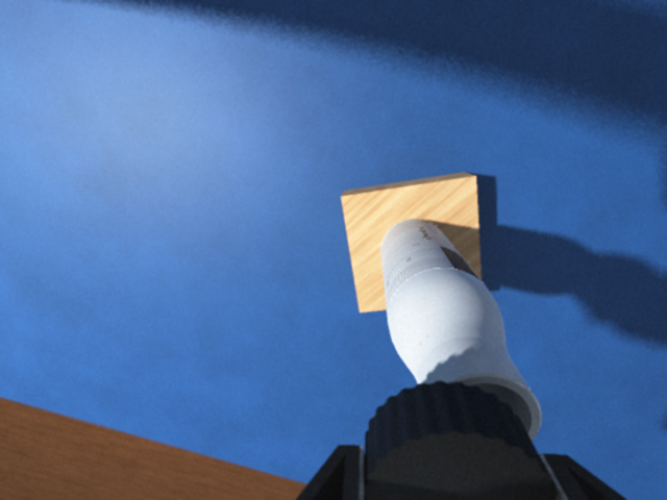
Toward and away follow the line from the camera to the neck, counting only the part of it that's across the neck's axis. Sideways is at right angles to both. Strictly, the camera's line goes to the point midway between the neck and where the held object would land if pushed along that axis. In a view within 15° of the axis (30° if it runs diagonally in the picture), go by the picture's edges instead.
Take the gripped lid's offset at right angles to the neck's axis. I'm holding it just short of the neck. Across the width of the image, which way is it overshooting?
To the left.
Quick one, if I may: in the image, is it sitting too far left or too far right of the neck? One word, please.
left
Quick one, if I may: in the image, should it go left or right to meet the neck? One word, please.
right
